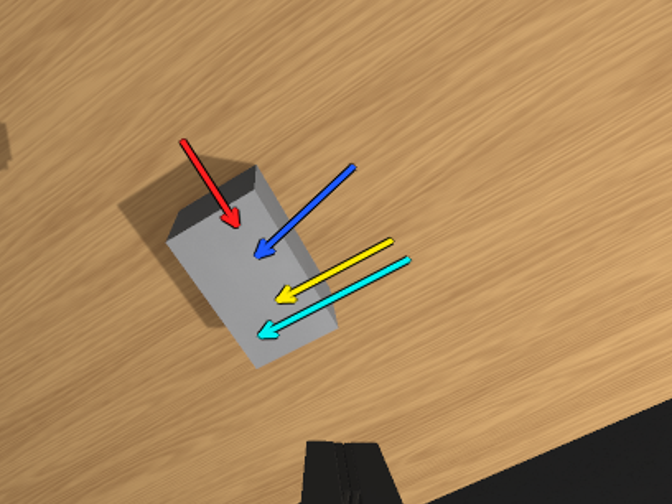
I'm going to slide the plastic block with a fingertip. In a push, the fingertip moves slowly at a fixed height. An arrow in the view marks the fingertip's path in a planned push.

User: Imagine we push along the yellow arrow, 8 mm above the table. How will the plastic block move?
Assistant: It slides, and turns clockwise by about 55° (seen from above).
